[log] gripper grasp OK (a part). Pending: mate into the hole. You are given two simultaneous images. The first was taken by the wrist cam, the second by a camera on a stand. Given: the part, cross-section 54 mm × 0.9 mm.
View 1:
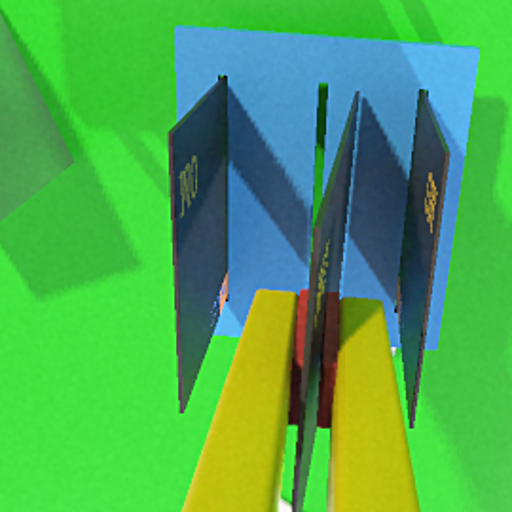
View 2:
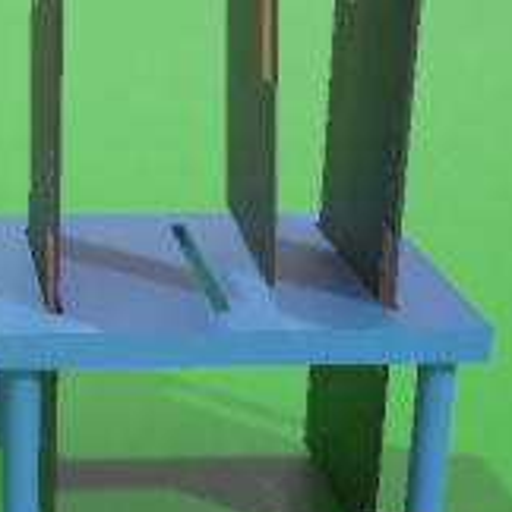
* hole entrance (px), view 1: (317, 202)
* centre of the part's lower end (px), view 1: (346, 209)
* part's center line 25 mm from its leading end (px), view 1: (337, 248)
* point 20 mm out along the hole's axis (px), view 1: (312, 232)
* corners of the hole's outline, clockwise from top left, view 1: (318, 82), (328, 83), (316, 306), (307, 306)
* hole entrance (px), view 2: (198, 265)
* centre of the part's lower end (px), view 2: (248, 242)
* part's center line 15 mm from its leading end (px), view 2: (249, 132)
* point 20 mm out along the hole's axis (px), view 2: (205, 118)
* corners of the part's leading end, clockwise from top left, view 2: (226, 206), (232, 205), (273, 285), (267, 285)
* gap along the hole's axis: 3.0 mm
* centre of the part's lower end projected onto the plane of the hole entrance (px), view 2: (247, 264)
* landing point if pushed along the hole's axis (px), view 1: (346, 204)
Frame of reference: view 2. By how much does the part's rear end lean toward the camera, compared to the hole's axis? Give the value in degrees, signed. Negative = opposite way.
1
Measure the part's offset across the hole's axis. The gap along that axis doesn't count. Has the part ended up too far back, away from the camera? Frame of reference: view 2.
Yes
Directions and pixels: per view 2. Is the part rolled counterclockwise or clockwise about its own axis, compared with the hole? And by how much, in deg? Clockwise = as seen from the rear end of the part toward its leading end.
2 degrees clockwise
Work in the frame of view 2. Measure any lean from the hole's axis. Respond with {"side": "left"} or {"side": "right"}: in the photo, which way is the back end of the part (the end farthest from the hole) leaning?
{"side": "left"}
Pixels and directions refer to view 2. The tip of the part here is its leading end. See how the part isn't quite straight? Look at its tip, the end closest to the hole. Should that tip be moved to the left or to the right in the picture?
Left
